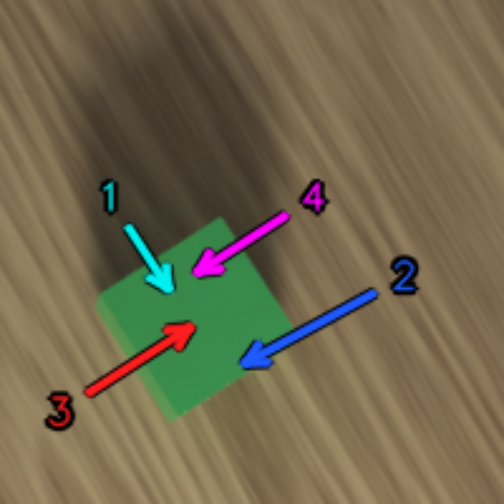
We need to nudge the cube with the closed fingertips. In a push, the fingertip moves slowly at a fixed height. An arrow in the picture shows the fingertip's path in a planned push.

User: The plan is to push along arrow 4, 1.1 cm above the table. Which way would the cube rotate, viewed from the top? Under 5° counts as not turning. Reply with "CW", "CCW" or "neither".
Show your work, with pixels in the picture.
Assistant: The push goes from (284, 216) to (198, 271).
In the picture, it goes mostly left.
The center of mass is at (194, 322). Projected to the push's height, it's at (191, 326).
The push's line passes above the center of mass.
Pushing left, above the center of mass, turns it counterclockwise.
Answer: CCW
